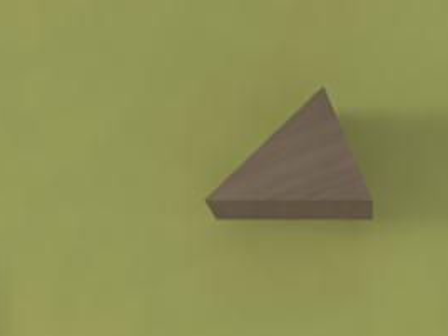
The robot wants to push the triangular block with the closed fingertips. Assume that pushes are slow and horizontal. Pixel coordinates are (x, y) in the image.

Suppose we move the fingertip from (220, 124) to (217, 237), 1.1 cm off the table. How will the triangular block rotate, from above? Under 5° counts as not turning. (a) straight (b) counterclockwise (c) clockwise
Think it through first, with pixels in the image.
In the image, it goes mostly down.
The center of mass is at (302, 172). Projected to the push's height, it's at (303, 178).
The push's line passes left of the center of mass.
Pushing down, left of the center of mass, turns it counterclockwise.
Answer: b
